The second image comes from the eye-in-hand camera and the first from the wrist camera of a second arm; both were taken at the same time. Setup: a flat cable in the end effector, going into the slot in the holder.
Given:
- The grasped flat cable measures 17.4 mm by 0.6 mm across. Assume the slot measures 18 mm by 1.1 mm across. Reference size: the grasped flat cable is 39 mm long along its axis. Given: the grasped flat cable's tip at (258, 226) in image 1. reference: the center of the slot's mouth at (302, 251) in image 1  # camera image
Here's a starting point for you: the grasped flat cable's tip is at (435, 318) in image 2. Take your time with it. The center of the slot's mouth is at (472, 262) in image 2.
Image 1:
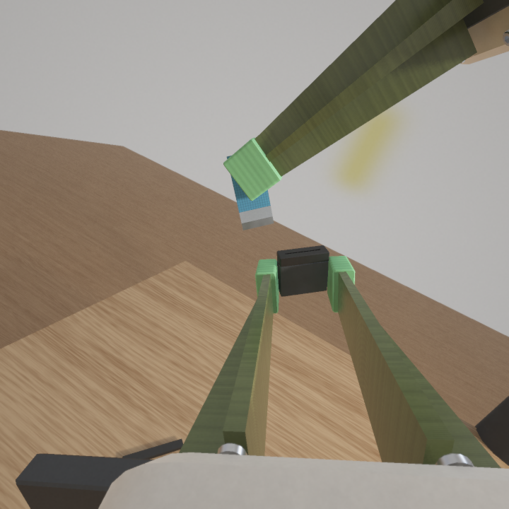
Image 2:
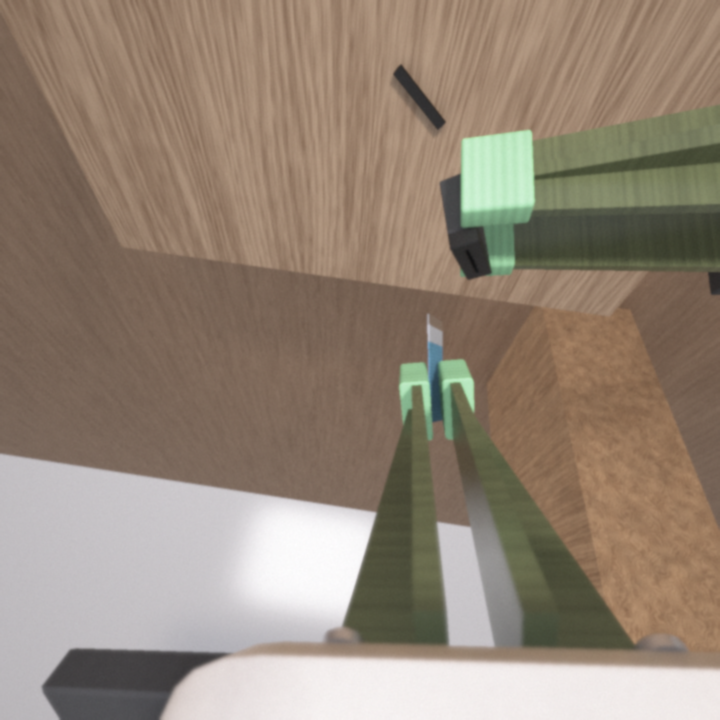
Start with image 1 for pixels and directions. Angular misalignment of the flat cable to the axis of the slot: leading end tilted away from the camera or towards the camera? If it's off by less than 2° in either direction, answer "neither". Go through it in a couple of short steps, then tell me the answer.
Leading end at (258, 226)
10 mm back along its center line: (254, 209)
If it were straight, that would be at (257, 209)
The difference has a component of 0.8 px away from the camera
At about 0.63 px/mm, that's 0.8 / 0.63 = 1.3 mm
Its tail end leans asin(1.3 / 10) = 7° that way, so its leading end points towards the camera
Answer: Towards
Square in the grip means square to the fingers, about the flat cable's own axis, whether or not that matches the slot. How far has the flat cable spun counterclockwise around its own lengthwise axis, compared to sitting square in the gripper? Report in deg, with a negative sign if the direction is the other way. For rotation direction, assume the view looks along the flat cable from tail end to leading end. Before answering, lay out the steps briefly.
Across its leading end, its midline runs from (243, 230) to (273, 223)
Square in the fingers, that would run from (243, 228) to (273, 224)
So it's rolled about 19° counterclockwise
Answer: 19
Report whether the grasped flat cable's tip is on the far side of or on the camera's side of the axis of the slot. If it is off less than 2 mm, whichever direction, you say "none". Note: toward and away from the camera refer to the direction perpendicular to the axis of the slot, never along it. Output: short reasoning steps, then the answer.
Image 1: leading end at (258, 226), slot at (302, 251)
Image 2: leading end at (435, 318), slot at (472, 262)
Let g be the gap along the axis, d the offset away from image 1's camera, and s the offset to the right in image 1
s ≈ -22.9 mm
In image 1 it looks 13.2 mm out along the axis: 0.88 g + 0.47 d + 0.04 s = 13.2
In image 2 it looks -16.7 mm across the axis (right is positive): -1.0 d + 0.08 s = -16.7
Solving: g = 8.1 mm, d = 14.9 mm
Answer: Far side
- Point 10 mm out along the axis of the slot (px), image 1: (303, 233)
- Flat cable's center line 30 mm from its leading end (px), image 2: (436, 397)
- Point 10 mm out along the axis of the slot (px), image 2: (477, 291)
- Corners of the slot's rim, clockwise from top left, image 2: (464, 251), (468, 249), (479, 273), (476, 274)
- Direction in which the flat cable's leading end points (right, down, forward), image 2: [0.00, -1.00, 0.09]
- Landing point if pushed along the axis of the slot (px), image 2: (432, 298)
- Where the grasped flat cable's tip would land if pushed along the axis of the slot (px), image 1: (259, 240)
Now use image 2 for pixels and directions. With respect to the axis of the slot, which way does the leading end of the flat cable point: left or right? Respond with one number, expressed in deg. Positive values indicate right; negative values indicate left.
7
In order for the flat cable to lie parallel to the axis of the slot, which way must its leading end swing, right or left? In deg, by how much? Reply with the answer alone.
Left, 7°
